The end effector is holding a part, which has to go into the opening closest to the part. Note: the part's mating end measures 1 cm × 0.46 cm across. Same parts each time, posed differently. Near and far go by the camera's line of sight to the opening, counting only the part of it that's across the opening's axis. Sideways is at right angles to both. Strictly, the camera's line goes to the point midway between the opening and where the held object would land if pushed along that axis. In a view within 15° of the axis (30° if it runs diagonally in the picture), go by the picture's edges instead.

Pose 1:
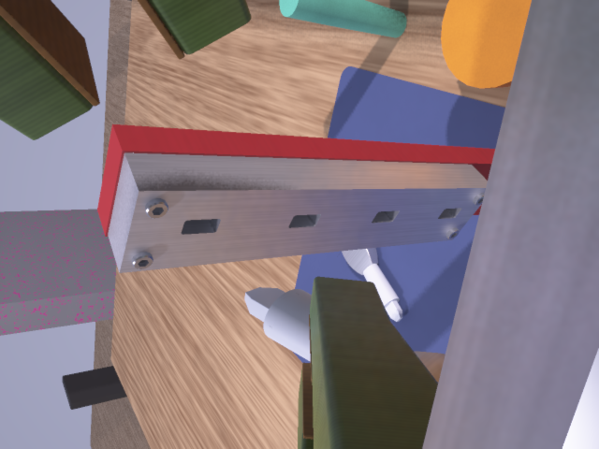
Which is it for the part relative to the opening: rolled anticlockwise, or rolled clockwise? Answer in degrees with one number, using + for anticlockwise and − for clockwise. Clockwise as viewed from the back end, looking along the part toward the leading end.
0

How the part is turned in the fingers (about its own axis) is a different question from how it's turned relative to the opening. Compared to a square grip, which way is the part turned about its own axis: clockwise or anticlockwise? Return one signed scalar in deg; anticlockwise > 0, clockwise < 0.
0

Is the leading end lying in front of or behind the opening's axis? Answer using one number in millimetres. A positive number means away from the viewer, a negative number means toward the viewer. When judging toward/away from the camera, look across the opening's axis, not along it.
+5.2

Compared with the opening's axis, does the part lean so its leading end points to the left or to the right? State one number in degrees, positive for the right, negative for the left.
-25
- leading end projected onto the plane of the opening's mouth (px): (221,229)
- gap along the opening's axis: 24.7 mm

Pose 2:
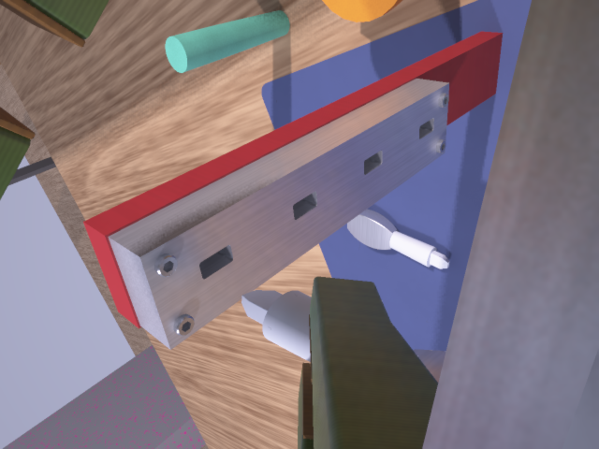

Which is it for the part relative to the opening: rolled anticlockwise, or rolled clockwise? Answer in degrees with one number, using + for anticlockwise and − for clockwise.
-19

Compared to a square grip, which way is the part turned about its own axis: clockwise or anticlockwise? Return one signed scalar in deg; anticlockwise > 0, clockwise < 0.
-2

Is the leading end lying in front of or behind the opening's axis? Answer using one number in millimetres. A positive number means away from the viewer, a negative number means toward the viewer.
+5.2

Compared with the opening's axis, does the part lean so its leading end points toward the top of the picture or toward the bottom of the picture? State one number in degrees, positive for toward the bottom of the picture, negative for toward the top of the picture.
+2
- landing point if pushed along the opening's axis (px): (221,280)
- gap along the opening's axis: 11.9 mm

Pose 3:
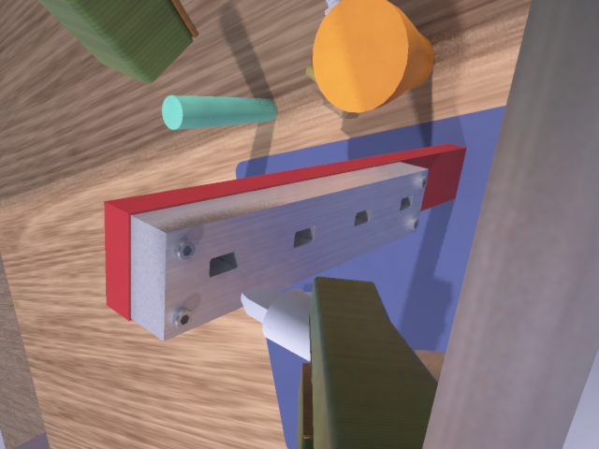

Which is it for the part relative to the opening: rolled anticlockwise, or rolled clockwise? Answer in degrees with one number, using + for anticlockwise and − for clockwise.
0

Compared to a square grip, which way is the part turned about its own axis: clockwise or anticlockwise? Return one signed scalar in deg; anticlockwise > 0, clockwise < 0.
0

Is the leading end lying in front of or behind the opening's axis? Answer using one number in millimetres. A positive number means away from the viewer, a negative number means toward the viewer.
-1.4

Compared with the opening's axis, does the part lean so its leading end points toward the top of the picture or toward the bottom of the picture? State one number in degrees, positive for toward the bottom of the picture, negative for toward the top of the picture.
-1
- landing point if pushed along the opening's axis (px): (214,275)
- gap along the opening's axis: 13.8 mm
